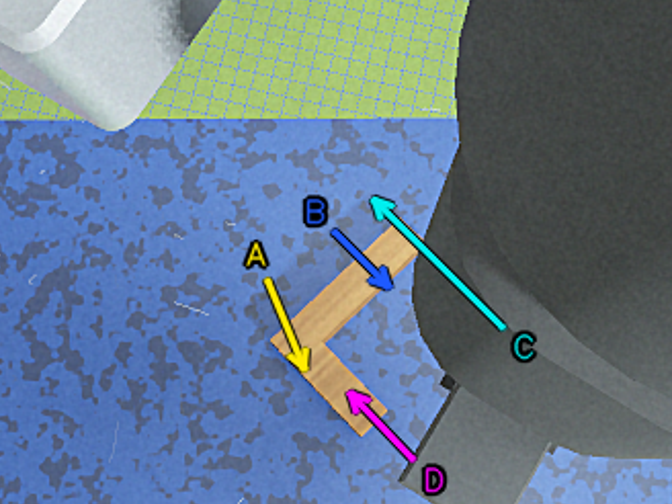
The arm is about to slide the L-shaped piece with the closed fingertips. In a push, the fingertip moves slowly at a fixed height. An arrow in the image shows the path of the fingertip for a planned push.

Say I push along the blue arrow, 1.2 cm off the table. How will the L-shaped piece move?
It slides, and turns clockwise by about 25° (seen from above).
